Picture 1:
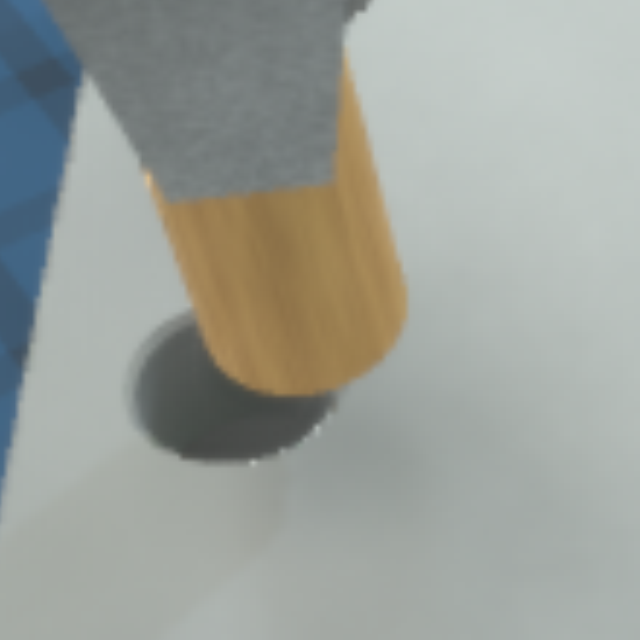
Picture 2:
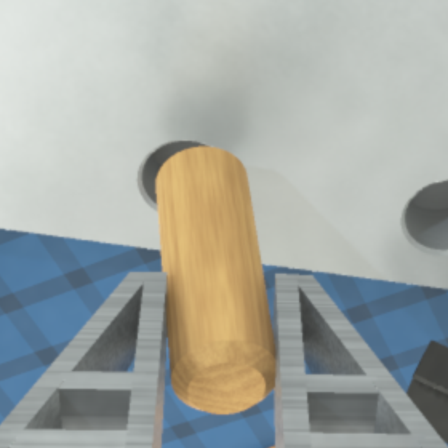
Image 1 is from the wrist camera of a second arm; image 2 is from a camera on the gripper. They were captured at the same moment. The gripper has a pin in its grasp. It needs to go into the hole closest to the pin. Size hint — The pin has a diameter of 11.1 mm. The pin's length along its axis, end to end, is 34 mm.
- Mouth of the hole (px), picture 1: (235, 379)
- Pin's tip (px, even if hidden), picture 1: (310, 329)
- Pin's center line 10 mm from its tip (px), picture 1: (274, 212)
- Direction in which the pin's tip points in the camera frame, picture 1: [0.06, 0.54, 0.84]
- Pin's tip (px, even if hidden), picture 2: (200, 174)
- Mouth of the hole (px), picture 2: (186, 180)
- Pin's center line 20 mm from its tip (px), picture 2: (214, 289)
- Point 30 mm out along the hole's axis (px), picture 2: (177, 341)
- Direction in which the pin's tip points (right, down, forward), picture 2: [-0.11, -0.67, 0.73]
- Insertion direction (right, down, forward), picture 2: [-0.01, -0.62, 0.78]
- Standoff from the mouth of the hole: 5.3 mm
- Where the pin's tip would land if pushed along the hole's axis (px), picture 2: (201, 150)
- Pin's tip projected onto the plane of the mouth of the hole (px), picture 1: (322, 394)

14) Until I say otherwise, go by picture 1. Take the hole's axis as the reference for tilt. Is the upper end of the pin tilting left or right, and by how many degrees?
Left, 5 degrees

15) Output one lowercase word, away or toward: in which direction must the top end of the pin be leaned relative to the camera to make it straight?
away

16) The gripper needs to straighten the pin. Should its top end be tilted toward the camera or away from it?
away

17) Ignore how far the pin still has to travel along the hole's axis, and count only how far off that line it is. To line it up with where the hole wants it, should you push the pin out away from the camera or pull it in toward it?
Push out

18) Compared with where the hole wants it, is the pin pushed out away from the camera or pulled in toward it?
Pulled in

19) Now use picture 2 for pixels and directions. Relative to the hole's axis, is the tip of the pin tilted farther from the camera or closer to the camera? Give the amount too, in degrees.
4 degrees closer

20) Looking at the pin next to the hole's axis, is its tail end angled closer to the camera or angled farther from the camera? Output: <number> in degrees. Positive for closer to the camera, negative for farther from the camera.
-4

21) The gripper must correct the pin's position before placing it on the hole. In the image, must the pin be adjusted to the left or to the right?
To the left

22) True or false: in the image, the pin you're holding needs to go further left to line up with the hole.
True
